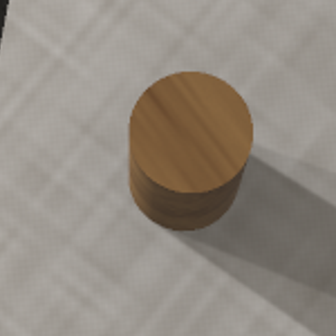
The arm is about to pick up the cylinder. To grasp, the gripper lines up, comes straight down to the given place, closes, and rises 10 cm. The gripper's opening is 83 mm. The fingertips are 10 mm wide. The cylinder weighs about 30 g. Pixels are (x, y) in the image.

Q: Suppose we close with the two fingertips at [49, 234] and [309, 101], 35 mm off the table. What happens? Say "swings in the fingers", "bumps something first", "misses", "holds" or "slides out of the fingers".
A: holds
